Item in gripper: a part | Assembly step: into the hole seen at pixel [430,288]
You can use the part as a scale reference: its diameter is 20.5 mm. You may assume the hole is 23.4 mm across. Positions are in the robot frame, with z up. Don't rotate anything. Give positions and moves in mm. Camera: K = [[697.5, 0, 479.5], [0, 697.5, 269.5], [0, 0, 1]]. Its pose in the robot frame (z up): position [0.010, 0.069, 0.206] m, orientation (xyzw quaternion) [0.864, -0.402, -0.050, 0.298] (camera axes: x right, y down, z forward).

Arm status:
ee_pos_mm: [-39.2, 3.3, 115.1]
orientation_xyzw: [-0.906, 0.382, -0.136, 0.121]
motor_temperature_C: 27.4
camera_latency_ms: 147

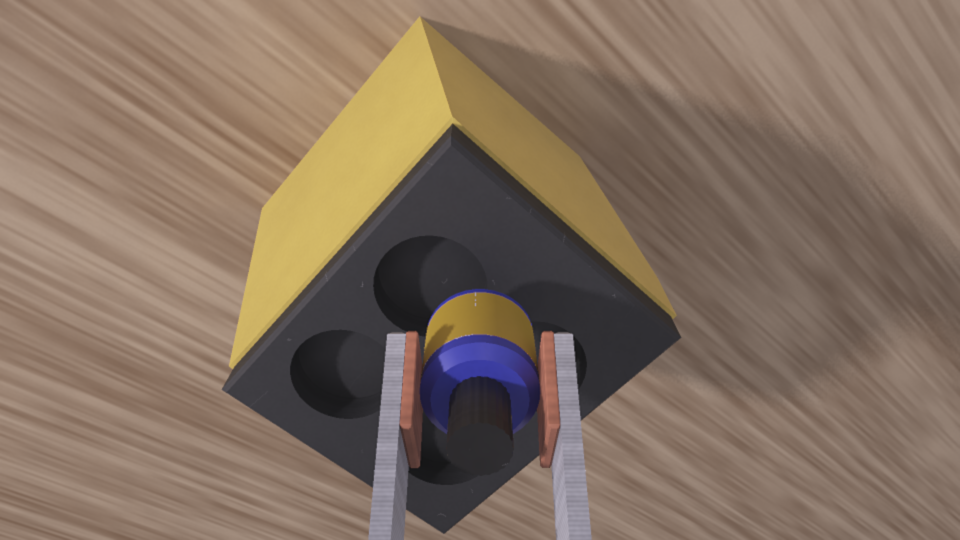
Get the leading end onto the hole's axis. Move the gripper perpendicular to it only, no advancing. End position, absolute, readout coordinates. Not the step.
[-42.5, 13.7, 112.9]
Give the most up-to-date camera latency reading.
147 ms
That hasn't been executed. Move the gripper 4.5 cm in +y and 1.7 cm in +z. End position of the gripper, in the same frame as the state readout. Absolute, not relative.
[-39.2, 48.3, 132.1]
